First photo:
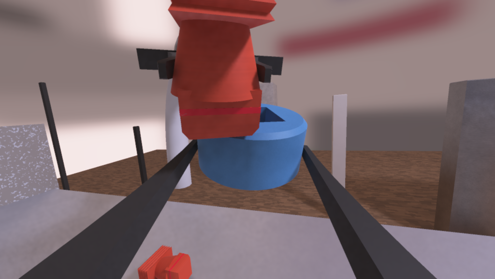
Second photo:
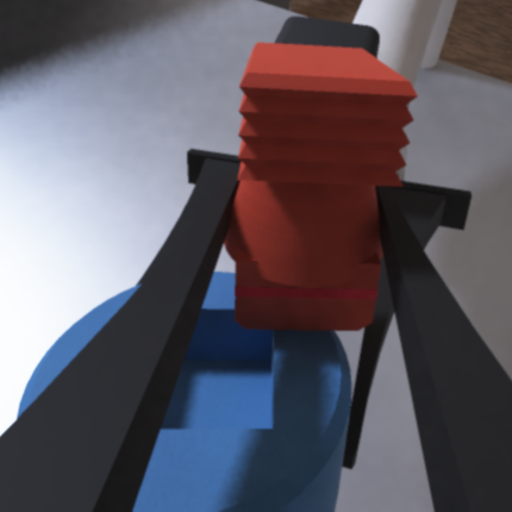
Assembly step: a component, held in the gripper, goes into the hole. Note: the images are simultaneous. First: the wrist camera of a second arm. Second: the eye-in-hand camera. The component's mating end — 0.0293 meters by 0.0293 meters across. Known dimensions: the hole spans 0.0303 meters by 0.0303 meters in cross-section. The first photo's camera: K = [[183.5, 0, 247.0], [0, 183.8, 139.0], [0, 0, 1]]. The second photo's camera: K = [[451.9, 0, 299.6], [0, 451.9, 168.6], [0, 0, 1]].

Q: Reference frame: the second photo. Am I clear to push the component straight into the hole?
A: No. Move the component 22 mm to the left and 19 mm nearer to the camera. Then slide it straight in.
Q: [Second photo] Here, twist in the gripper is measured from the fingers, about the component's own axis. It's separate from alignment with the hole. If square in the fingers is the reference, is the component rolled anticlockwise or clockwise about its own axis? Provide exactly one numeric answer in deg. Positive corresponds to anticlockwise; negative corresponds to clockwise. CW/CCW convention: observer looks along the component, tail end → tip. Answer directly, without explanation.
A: 5
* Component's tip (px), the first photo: (218, 126)
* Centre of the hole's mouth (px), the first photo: (250, 113)
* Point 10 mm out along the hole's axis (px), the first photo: (251, 96)
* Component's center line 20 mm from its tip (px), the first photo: (217, 80)
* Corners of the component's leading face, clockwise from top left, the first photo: (190, 118), (238, 116), (251, 135), (189, 139)
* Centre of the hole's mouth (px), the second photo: (198, 359)
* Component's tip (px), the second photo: (299, 294)
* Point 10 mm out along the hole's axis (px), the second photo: (196, 321)
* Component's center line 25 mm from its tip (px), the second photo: (306, 202)
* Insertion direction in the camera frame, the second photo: [-0.06, 0.92, 0.40]
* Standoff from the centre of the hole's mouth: 1 mm
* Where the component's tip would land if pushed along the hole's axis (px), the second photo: (299, 296)
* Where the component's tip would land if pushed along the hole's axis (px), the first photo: (218, 127)
